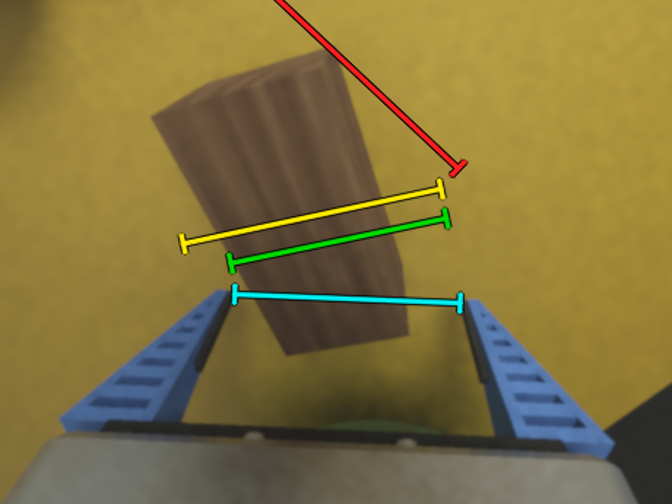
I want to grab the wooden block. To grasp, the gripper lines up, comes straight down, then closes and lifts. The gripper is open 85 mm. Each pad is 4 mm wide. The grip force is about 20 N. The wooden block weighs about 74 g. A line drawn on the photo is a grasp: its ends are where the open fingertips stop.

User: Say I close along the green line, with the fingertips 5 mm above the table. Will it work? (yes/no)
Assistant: yes
